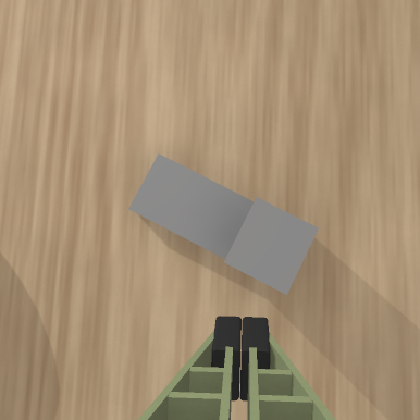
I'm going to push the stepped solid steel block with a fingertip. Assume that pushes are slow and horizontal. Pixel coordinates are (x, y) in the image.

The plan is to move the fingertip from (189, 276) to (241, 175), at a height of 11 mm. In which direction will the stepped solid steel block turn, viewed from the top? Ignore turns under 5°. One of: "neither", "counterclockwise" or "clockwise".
clockwise

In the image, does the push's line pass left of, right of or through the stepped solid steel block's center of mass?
Left of it

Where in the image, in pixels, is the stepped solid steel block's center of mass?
(241, 230)
